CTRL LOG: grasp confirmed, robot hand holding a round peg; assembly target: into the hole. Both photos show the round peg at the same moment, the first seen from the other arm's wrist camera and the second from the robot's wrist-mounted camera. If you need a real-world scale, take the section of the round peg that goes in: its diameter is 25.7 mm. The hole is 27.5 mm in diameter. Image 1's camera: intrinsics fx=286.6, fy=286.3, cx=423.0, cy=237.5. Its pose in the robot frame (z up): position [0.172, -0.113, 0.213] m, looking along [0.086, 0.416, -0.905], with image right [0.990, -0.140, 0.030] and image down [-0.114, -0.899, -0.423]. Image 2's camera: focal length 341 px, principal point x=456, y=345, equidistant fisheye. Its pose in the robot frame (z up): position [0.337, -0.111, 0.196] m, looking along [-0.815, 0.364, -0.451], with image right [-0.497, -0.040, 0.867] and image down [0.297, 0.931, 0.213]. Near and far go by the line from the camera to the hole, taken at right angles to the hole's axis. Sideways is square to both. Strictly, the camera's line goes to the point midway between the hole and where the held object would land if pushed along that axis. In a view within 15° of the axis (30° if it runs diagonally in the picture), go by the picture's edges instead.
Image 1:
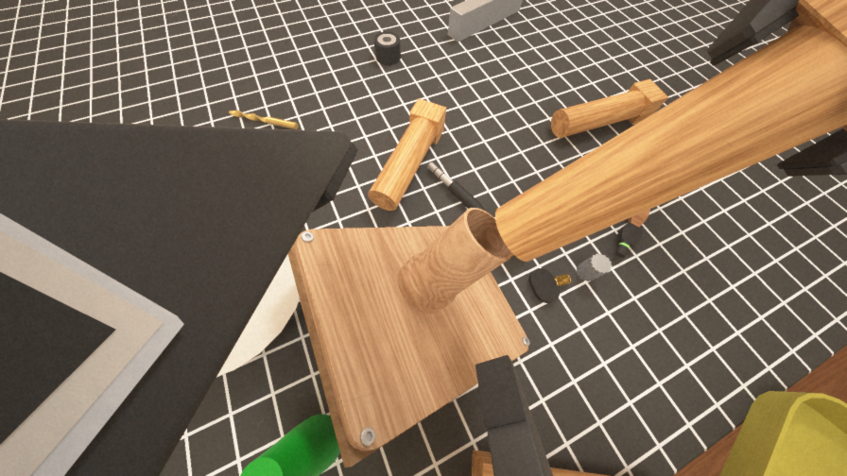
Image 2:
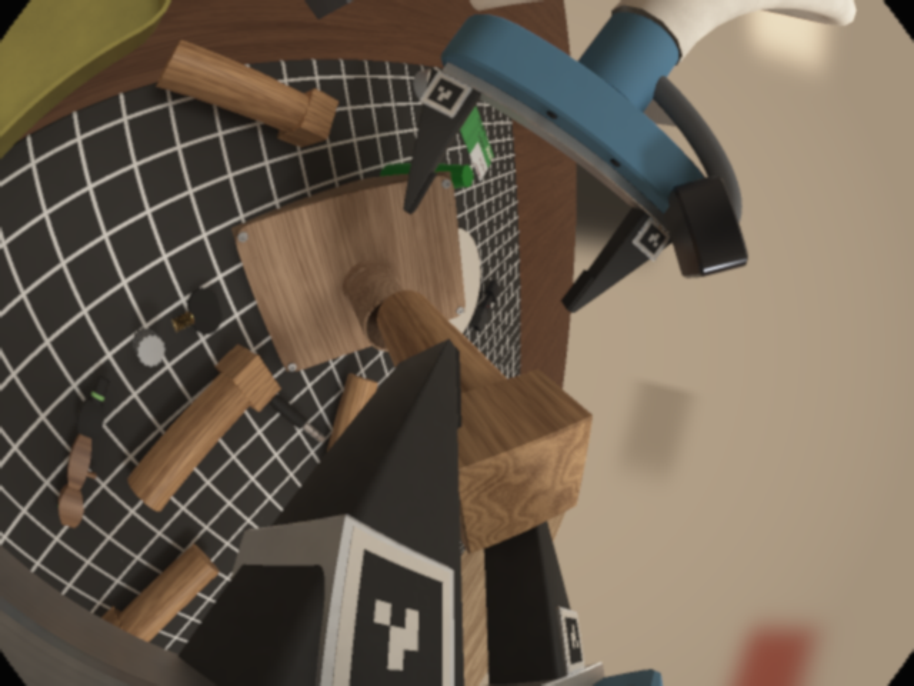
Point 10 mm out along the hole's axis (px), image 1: x=505, y=220
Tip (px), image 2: x=405, y=317
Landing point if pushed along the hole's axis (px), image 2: x=397, y=307
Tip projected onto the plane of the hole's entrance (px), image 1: x=493, y=248
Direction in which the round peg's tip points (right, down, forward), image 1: [-0.65, 0.43, 0.63]

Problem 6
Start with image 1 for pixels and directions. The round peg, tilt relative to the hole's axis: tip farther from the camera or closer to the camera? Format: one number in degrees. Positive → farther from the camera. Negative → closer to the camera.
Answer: -1

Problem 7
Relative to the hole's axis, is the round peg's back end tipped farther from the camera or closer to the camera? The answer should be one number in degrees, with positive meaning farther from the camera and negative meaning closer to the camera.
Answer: 1

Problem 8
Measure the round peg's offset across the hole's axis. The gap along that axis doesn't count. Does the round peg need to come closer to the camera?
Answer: No.

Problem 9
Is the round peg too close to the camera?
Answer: Yes.
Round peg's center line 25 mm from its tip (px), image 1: x=572, y=203
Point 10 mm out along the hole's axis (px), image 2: x=399, y=334
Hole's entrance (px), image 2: x=393, y=325

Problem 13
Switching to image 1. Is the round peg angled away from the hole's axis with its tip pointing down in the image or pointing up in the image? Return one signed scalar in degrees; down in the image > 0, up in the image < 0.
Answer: -9

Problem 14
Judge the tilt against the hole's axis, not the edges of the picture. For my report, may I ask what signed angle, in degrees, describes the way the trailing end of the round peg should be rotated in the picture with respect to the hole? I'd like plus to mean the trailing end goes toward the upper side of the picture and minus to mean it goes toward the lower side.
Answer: +9°
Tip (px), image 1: x=514, y=233
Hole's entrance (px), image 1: x=489, y=232
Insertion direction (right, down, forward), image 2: [-0.42, -0.49, 0.76]

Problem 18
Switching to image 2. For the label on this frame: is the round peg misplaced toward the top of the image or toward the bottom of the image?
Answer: Top

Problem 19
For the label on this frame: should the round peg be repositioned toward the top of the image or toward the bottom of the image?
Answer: Bottom
